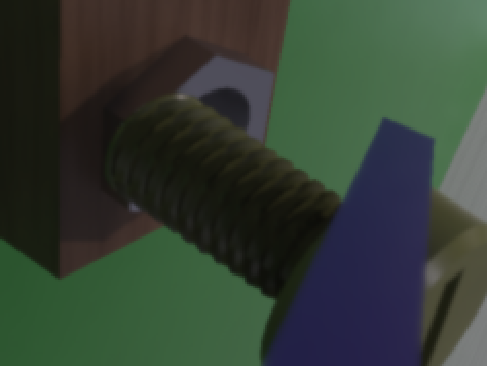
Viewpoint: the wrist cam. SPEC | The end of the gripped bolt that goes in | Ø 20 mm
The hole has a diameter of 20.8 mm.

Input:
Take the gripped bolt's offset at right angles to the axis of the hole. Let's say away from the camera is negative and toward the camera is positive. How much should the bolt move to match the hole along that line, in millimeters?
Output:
-12.9 mm
